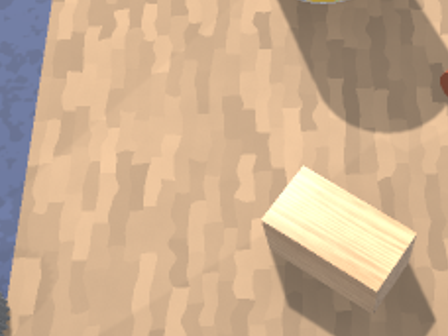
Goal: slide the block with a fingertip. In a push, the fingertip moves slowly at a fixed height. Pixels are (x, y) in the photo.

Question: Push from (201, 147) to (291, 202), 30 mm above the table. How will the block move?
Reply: It slides along with almost no turn.
